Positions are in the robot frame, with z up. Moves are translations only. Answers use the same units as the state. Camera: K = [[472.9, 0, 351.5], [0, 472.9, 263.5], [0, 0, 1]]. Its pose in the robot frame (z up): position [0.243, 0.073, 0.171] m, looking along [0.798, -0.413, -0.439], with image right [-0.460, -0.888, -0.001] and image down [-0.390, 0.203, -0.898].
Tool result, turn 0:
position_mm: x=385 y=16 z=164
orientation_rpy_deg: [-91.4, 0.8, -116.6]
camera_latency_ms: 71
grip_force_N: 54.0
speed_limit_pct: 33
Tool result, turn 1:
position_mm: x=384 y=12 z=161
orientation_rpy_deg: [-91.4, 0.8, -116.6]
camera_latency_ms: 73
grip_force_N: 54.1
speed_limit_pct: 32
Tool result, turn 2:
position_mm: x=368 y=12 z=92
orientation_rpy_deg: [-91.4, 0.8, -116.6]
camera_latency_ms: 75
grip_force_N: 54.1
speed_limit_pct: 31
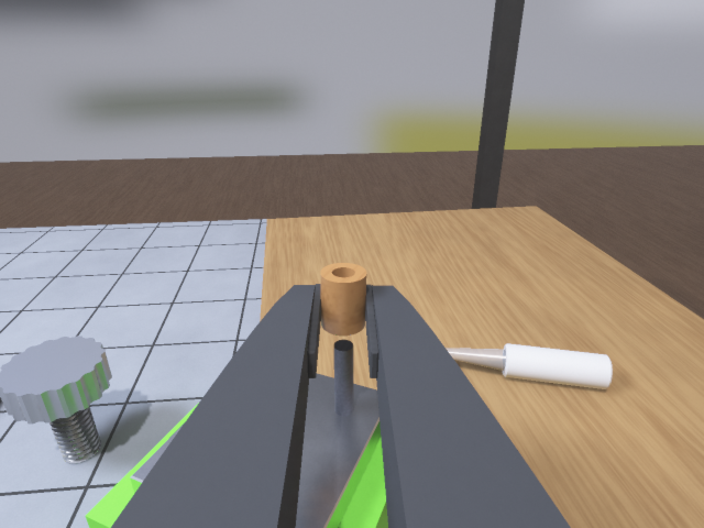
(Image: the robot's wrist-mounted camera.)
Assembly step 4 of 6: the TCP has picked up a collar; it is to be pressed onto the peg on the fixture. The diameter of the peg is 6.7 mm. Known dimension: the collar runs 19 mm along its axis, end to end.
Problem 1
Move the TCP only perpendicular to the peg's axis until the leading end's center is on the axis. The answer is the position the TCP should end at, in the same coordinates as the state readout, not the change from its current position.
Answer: x=368 y=12 z=92
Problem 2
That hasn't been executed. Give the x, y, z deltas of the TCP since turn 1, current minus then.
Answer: x=-16 y=0 z=-69
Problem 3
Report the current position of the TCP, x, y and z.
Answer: x=368 y=12 z=92
